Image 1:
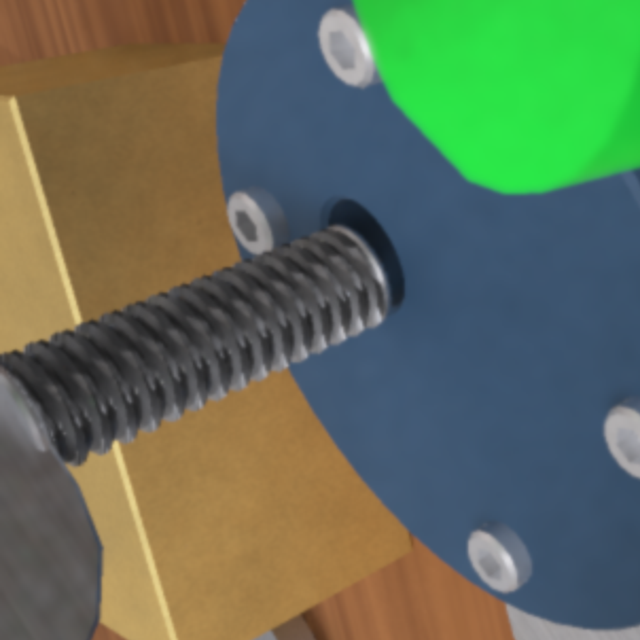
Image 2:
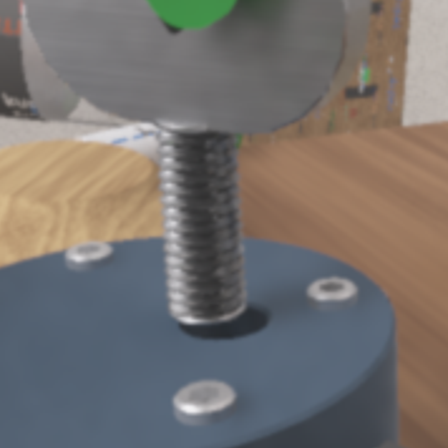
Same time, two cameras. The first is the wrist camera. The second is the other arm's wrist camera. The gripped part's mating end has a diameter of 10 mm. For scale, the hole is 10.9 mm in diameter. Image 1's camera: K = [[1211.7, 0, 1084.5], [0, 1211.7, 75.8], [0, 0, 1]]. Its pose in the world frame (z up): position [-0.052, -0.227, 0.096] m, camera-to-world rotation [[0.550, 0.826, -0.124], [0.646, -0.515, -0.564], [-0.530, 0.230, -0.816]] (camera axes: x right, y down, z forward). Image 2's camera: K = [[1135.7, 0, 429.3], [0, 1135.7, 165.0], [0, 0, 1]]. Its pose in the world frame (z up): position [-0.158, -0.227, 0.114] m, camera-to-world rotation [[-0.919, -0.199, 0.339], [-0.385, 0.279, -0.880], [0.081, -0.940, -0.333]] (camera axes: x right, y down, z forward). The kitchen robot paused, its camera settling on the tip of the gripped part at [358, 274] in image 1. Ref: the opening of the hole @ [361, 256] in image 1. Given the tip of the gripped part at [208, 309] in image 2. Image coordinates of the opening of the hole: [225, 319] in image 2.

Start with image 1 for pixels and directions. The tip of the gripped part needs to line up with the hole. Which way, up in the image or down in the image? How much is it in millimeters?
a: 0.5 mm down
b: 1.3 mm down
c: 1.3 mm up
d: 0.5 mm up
c

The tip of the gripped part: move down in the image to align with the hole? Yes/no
no

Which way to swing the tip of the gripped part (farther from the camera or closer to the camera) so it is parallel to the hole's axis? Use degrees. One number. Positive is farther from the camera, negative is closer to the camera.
-1

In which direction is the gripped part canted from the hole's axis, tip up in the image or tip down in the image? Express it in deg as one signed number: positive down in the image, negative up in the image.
+2

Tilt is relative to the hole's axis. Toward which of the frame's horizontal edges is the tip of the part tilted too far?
Toward the bottom edge

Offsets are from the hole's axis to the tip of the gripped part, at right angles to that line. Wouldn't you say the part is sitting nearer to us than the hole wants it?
Yes

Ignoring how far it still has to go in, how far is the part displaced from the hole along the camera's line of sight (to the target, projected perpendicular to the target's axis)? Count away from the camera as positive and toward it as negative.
-1.7 mm
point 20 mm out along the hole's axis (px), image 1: [111, 368]
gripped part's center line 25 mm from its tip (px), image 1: [18, 419]
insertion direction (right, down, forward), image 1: [0.47, -0.31, 0.83]
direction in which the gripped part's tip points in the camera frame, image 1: [0.47, -0.28, 0.83]
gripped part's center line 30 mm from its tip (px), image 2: [193, 81]
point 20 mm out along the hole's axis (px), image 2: [215, 171]
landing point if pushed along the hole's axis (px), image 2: [209, 321]
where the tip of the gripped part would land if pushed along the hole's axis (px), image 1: [376, 265]
